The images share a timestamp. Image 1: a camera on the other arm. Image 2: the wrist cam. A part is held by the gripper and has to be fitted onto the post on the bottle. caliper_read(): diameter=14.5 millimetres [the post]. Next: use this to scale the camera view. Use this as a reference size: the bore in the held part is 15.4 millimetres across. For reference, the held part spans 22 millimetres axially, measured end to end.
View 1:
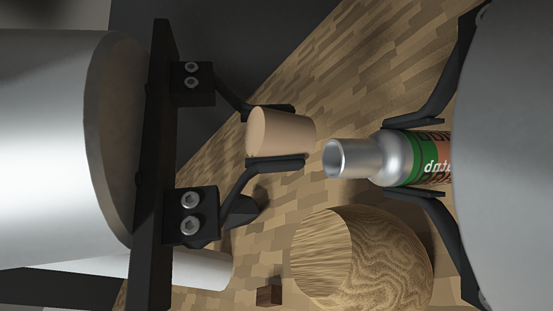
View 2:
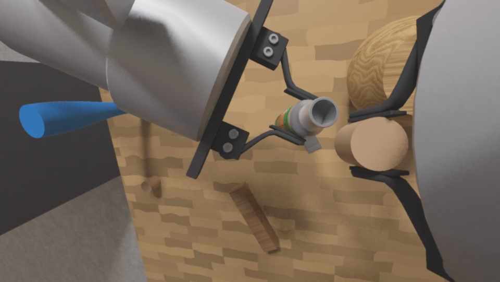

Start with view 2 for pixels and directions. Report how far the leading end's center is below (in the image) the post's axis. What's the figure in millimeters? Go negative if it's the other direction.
17
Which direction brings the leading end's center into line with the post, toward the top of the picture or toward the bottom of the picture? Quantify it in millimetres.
up, 17 mm
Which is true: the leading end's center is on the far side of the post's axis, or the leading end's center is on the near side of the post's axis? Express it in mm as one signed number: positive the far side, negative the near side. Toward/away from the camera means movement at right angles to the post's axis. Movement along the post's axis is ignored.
11
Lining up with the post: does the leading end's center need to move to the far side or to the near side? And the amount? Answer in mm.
near side, 11 mm
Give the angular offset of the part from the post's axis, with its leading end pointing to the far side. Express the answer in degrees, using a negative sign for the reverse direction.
12
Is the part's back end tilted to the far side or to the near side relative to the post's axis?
near side
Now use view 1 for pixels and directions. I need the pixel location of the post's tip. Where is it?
(331, 158)
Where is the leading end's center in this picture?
(302, 138)
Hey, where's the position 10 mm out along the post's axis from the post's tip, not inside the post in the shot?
(305, 159)
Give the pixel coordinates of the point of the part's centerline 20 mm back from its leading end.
(259, 132)
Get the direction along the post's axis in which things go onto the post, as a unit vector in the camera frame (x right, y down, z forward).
[0.95, -0.01, 0.31]
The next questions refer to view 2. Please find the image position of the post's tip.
(324, 112)
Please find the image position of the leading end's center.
(355, 143)
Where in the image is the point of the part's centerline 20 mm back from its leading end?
(375, 143)
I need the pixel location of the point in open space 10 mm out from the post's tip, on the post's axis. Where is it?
(334, 108)
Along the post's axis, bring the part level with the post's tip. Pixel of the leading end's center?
(352, 143)
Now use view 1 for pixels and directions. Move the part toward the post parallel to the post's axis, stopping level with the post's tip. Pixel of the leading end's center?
(308, 139)
